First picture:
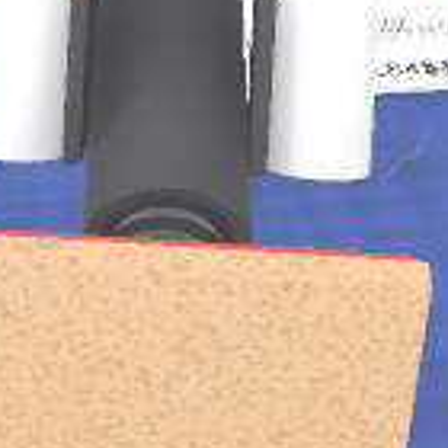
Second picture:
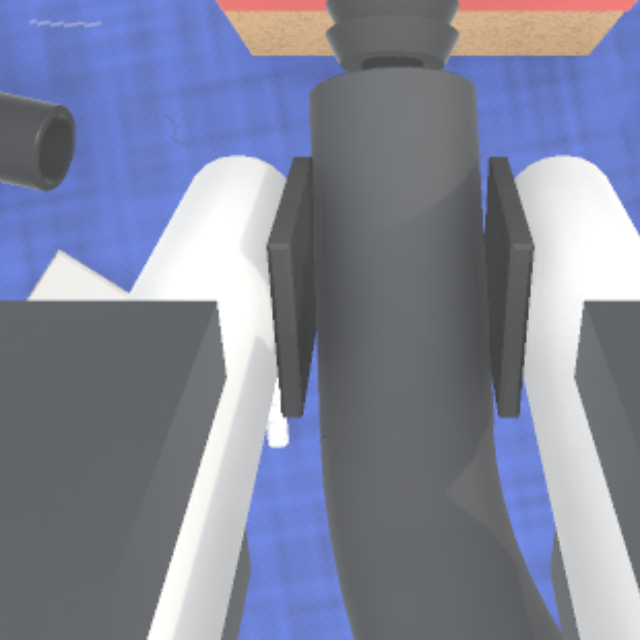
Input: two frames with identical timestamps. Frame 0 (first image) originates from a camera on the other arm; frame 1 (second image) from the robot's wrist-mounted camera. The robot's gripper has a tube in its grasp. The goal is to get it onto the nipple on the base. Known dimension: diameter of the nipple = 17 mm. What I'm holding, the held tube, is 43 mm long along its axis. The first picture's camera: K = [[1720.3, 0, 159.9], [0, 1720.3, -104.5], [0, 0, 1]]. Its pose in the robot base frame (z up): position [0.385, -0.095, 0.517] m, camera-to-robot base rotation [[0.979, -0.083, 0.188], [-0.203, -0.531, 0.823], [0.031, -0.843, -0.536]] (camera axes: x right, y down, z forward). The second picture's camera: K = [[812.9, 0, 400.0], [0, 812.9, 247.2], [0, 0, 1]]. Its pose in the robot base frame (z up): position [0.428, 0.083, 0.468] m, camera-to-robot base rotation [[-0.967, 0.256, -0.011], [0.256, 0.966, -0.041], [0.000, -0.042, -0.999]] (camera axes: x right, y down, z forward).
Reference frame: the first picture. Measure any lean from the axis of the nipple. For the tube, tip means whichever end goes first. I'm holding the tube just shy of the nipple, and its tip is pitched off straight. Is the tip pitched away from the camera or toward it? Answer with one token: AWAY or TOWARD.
AWAY
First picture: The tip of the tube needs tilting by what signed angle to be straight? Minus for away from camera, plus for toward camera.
+4.4°
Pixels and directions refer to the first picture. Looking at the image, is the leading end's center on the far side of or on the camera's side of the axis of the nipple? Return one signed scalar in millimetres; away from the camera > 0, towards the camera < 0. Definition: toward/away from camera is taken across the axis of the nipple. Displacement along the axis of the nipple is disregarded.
2.7
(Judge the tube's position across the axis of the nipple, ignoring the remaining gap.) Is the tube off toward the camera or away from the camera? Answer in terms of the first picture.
away from the camera
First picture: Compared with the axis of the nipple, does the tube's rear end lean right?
no
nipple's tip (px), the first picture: [166, 247]
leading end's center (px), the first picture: [167, 246]
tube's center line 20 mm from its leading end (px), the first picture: [168, 133]
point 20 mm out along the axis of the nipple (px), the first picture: [174, 141]
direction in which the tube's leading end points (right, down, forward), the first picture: [-0.01, 0.60, -0.80]
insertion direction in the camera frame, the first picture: [-0.05, 0.53, -0.84]
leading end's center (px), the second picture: [392, 94]
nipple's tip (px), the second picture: [392, 65]
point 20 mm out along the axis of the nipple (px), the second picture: [392, 223]
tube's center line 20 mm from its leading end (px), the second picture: [399, 247]
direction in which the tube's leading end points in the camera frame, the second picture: [-0.04, -0.99, 0.12]
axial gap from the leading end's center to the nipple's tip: 3.0 mm
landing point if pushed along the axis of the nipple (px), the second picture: [392, 71]
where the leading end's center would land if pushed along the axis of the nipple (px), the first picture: [165, 263]
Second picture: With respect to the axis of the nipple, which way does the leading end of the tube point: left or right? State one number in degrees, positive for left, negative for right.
2.5
